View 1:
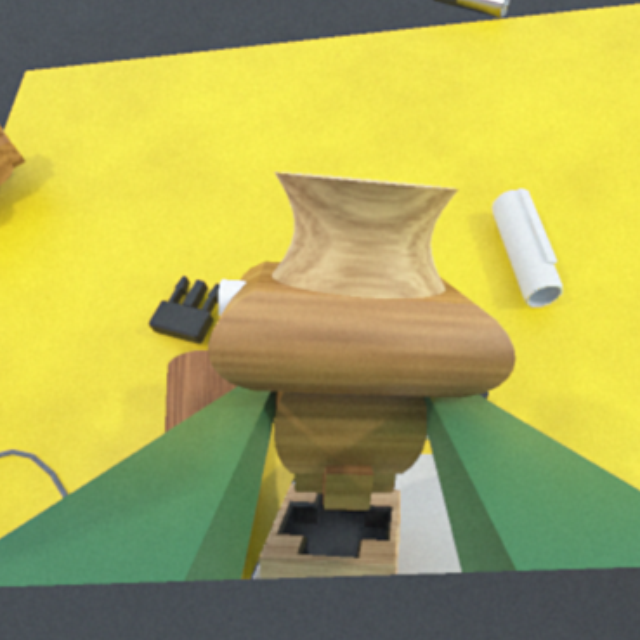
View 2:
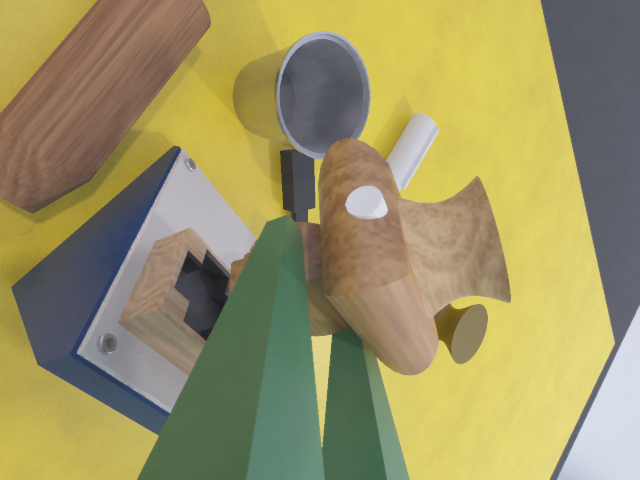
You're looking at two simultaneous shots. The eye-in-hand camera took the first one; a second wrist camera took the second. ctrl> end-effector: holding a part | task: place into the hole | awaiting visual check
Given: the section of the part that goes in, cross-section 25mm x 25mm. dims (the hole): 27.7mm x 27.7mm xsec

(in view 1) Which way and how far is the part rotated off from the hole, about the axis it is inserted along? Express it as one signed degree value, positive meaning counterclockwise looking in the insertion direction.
+12°
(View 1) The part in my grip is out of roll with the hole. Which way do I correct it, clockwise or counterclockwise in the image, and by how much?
Clockwise, by 12°.
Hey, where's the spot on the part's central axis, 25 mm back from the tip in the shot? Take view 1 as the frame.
(350, 392)
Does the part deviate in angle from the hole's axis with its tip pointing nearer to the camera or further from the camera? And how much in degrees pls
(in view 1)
1 degree further
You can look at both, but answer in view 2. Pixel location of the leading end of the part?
(249, 296)
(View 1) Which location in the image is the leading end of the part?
(342, 481)
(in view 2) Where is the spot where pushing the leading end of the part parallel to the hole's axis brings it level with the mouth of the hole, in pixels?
(213, 307)
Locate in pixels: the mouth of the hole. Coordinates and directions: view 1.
(336, 519)
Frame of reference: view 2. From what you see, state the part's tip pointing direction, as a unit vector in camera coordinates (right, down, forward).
[-0.93, 0.24, 0.27]
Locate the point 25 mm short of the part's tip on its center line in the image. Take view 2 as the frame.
(325, 278)
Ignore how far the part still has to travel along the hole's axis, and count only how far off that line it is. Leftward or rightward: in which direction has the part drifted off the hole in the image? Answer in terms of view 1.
Rightward
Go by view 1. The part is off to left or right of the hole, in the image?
Right
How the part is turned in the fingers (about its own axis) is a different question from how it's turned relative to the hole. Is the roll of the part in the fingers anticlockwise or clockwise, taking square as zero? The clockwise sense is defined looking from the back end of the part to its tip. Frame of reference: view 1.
Anticlockwise
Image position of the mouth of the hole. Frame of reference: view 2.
(211, 296)
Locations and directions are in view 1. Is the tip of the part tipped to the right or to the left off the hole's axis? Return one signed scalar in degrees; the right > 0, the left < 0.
-5
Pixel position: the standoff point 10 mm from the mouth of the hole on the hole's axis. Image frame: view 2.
(236, 288)
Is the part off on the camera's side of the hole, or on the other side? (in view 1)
the camera's side
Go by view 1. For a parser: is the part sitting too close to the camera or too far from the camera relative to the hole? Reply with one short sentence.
It is too close to the camera.
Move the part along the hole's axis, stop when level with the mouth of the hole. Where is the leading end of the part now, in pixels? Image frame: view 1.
(343, 526)
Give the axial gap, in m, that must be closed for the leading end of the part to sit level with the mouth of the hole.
0.014 m
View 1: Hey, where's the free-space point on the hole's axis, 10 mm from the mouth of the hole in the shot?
(335, 488)
